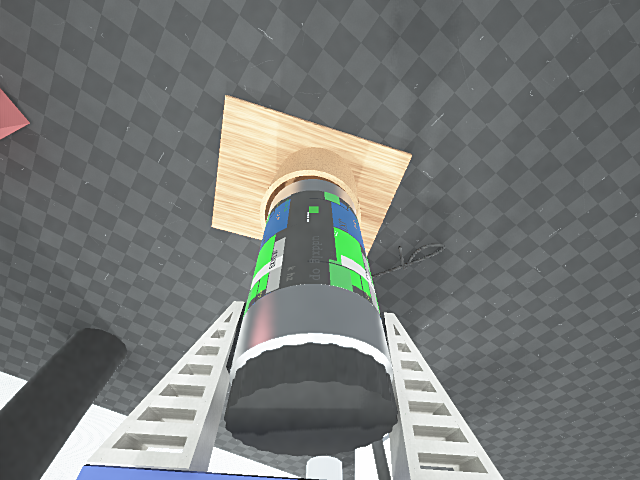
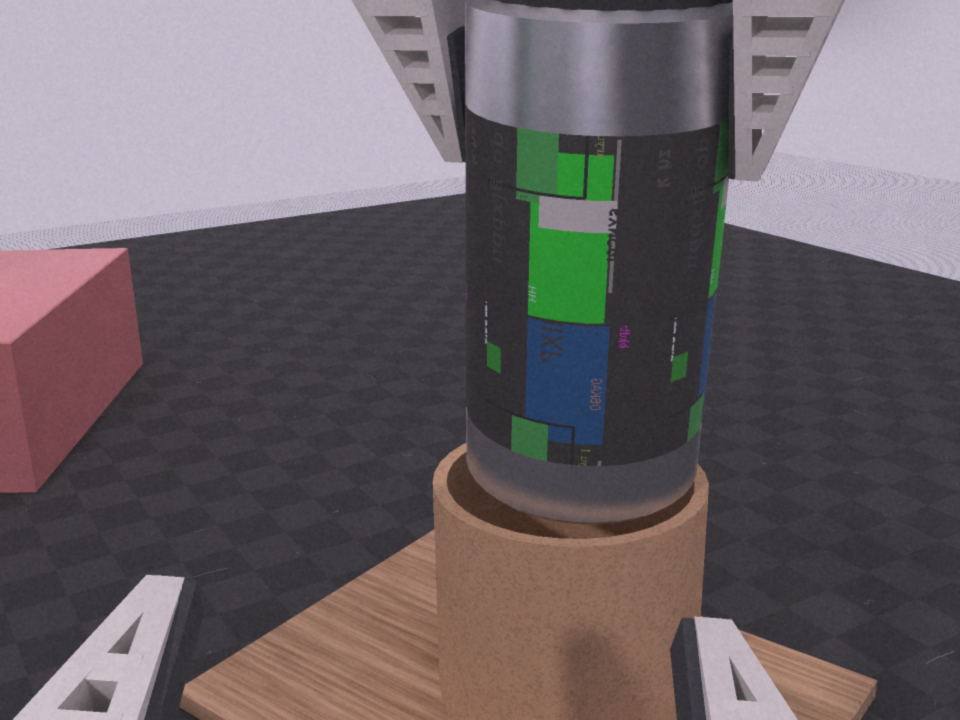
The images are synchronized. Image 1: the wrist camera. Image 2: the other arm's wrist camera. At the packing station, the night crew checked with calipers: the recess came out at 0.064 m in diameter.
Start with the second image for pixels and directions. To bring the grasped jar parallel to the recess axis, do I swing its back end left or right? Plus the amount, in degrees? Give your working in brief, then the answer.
Leading end at (580, 462)
50 mm back along its center line: (589, 284)
If it were straight, that would be at (583, 277)
The difference has a component of 6.1 px right
At about 4.15 px/mm, that's 6.1 / 4.15 = 1.5 mm
Its back end leans asin(1.5 / 50) = 2° that way, so its leading end points left
Final answer: 2° left
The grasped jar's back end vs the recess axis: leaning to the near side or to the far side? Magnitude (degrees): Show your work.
Leading end at (580, 462)
50 mm back along its center line: (589, 284)
If it were straight, that would be at (583, 277)
The difference has a component of 6.1 px to the near side
At about 1.12 px/mm, that's 6.1 / 1.12 = 5.4 mm
Its back end leans asin(5.4 / 50) = 6° that way, so its leading end points to the far side
Final answer: 6° to the near side
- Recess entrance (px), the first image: (310, 219)
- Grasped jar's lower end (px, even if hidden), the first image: (312, 218)
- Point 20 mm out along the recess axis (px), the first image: (308, 233)
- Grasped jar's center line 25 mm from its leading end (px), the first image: (312, 239)
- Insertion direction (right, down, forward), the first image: [0.03, -0.52, 0.86]
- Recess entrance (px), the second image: (569, 477)
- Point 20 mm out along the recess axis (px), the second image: (570, 406)
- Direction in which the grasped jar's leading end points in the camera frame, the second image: [0.00, 0.90, 0.44]
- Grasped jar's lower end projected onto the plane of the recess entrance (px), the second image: (580, 474)
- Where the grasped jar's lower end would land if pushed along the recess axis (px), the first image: (313, 216)
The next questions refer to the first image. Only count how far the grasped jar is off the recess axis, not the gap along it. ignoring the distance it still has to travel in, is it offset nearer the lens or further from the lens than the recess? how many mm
nearer the lens, 3.1 mm
